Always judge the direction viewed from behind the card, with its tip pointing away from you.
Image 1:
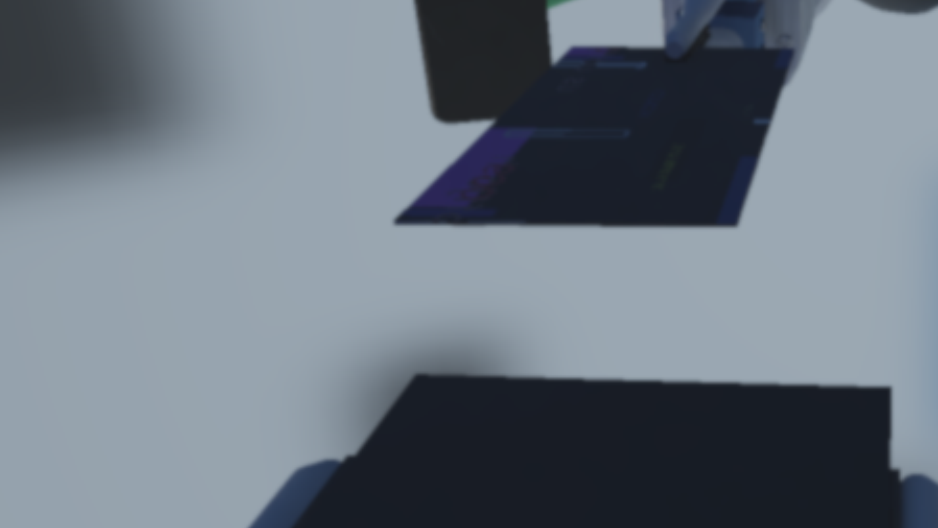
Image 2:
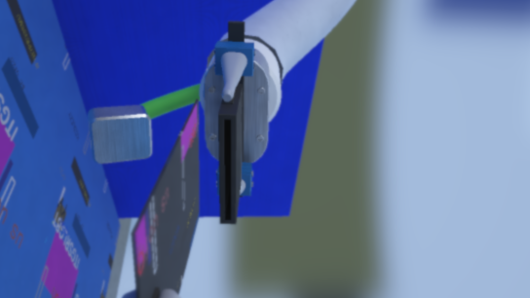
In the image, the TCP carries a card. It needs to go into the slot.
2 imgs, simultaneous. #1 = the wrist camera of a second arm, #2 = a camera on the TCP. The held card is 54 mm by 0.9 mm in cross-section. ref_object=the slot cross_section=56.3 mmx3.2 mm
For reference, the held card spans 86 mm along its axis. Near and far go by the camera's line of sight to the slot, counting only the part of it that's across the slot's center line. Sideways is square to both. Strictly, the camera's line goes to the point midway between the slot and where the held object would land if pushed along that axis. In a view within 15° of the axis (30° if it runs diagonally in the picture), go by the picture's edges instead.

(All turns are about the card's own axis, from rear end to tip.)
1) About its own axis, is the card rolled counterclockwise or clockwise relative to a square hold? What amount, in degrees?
clockwise, 3°
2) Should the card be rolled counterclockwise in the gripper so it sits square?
yes
